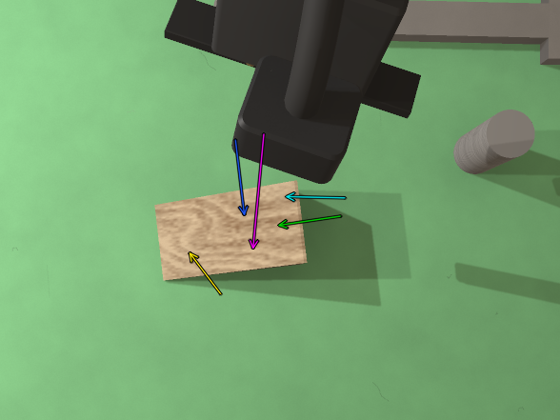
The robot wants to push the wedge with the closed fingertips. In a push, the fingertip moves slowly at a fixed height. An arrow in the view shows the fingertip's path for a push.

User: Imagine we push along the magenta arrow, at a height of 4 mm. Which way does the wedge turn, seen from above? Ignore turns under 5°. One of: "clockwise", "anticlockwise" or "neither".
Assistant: clockwise
